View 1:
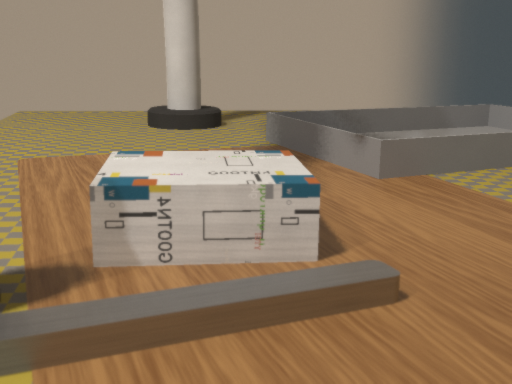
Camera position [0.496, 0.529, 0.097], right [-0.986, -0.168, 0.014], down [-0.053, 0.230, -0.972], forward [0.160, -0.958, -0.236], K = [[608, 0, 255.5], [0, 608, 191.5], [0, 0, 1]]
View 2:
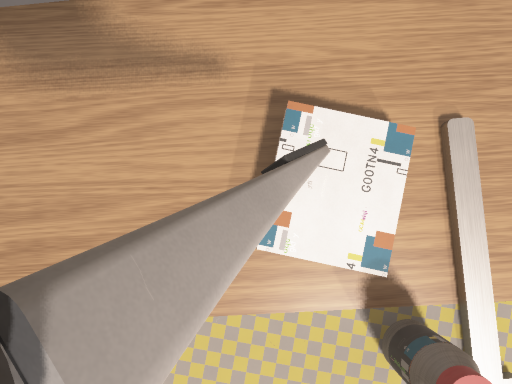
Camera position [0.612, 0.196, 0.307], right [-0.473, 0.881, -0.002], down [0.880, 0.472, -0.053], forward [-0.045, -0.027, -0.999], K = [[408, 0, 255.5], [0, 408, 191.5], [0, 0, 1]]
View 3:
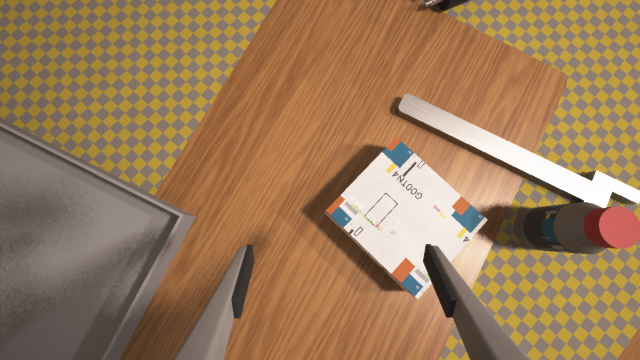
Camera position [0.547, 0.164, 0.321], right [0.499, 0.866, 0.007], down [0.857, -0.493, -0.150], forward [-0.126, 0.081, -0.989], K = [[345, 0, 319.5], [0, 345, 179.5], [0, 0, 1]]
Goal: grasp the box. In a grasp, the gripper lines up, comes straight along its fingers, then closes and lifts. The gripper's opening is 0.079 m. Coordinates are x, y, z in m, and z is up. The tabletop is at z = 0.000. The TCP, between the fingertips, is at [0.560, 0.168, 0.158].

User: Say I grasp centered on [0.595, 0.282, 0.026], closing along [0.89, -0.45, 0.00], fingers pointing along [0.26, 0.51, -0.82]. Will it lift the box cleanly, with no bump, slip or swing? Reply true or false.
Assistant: false
